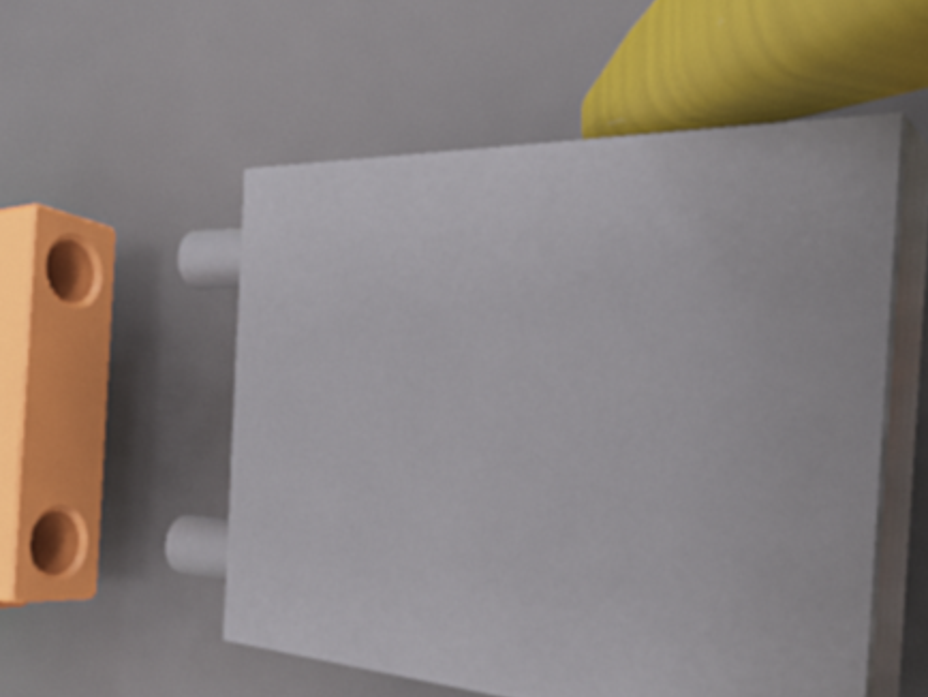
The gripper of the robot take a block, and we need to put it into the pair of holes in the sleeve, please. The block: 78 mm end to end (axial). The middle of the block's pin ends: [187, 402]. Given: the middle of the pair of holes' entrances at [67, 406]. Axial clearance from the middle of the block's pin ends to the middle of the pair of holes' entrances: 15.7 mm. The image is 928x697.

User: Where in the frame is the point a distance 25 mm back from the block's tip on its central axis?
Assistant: [362, 412]
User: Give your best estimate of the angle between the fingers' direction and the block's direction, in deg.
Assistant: 28
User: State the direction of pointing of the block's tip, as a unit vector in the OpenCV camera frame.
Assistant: [-0.83, -0.06, 0.56]
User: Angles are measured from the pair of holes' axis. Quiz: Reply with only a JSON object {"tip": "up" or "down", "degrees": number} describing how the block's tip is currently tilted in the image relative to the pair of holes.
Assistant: {"tip": "up", "degrees": 4}
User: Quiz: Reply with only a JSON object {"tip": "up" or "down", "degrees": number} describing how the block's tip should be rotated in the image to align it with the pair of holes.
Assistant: {"tip": "down", "degrees": 4}
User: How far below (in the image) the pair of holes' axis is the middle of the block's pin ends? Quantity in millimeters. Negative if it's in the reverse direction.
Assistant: -0.1
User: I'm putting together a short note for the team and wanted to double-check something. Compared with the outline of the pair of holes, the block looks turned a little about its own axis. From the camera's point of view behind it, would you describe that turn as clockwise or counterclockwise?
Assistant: Counterclockwise
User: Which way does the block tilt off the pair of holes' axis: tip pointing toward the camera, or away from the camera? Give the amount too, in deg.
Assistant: 1° away
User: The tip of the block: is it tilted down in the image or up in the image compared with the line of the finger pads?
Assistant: up
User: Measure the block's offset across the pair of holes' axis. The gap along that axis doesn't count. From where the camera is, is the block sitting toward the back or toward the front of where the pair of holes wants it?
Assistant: back
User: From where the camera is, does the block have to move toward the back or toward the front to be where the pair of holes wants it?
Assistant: front
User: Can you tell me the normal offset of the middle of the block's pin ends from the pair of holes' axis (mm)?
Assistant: 4.6
